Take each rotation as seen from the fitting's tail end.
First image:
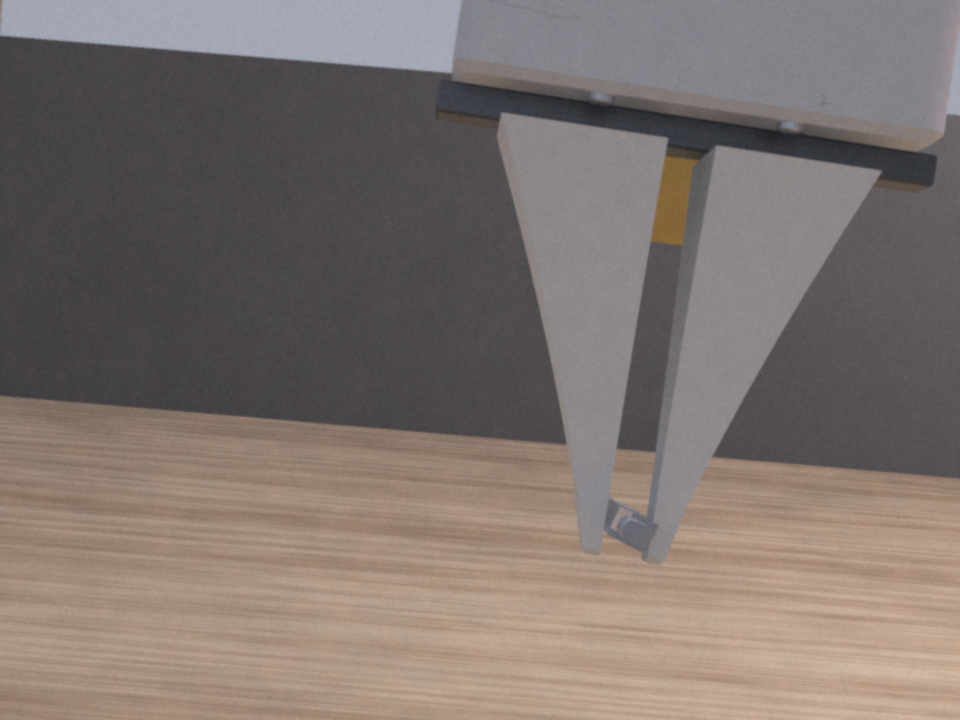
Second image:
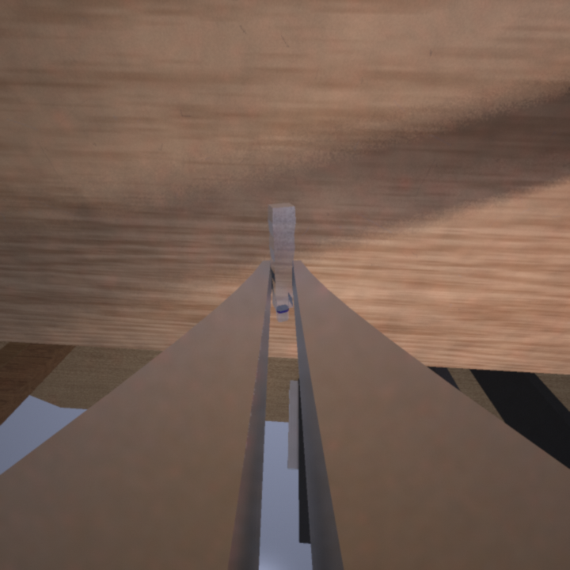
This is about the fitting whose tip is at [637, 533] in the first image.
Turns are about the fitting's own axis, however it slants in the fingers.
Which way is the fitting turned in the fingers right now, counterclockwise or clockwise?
counterclockwise

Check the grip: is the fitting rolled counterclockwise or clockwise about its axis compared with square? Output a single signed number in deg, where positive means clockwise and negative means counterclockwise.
-18
